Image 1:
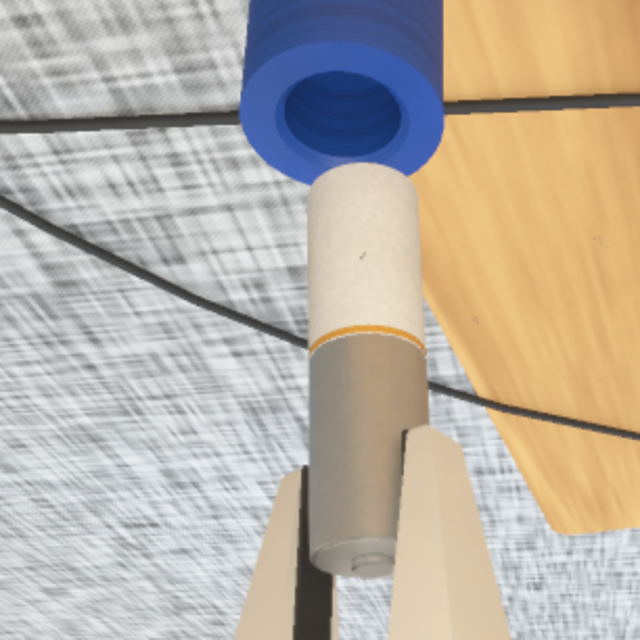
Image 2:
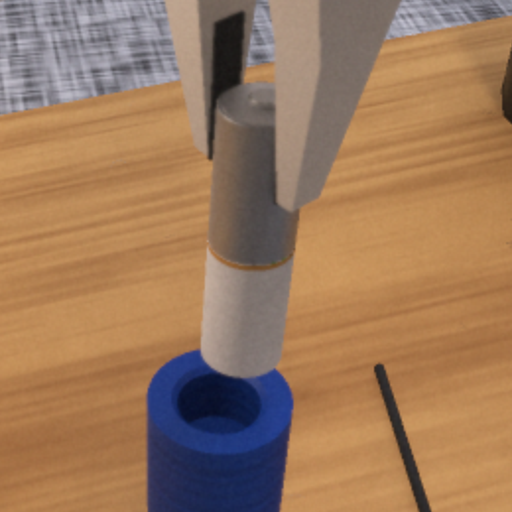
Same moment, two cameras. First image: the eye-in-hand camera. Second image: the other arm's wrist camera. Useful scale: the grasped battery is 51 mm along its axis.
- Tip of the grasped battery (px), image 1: (362, 197)
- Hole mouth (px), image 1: (342, 123)
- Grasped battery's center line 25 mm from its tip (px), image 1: (367, 365)
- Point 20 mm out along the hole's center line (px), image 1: (337, 248)
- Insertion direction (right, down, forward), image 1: [0.00, -0.91, 0.40]
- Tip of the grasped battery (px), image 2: (240, 352)
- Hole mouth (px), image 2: (219, 398)
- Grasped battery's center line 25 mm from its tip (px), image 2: (251, 238)
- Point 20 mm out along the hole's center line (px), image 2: (224, 318)
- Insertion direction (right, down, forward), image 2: [0.06, 0.73, 0.68]
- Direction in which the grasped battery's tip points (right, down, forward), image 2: [0.04, 0.76, 0.65]
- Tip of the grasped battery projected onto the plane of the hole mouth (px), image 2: (238, 387)
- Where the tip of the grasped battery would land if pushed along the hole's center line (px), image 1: (364, 142)

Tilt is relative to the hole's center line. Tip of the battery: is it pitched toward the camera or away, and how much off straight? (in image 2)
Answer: Toward, 3°

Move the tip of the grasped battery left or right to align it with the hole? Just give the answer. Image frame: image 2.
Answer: Left

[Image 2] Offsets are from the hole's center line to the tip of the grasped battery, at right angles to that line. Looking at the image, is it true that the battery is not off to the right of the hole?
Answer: No

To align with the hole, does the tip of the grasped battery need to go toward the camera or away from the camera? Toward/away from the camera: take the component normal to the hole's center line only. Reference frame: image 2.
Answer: Toward

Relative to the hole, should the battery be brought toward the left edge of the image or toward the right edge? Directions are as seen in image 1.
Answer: It should be brought toward the left edge.

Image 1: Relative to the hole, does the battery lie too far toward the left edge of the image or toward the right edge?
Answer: It lies too far toward the right edge.
